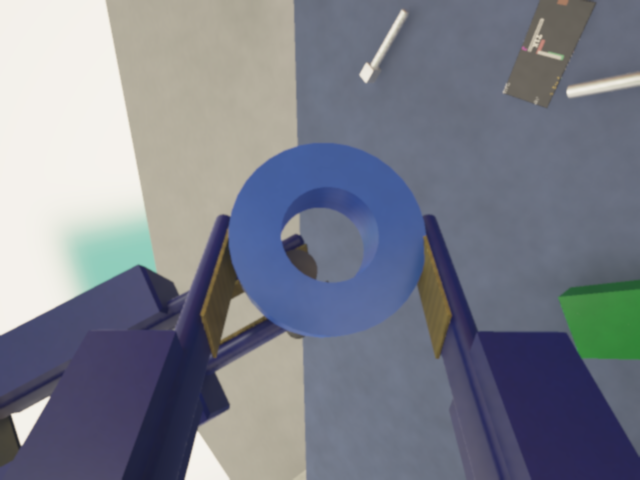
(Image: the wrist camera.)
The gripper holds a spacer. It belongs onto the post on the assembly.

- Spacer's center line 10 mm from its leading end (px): [327, 238]
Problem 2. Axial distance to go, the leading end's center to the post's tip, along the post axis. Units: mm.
Unclear when looking along the axis: about 0 to 9 mm. A side view would settle it.
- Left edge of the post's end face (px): [274, 268]
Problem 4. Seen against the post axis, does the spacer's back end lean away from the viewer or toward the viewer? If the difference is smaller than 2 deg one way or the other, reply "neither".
Toward
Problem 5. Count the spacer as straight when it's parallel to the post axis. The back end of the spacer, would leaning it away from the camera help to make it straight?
Yes
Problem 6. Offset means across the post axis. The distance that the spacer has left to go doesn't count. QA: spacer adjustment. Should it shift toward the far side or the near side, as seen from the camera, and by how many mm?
Near side, 5.4 mm
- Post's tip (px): [296, 270]
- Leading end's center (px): [321, 248]
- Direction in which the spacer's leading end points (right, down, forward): [-0.13, 0.25, 0.96]
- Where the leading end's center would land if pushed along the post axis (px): [320, 253]
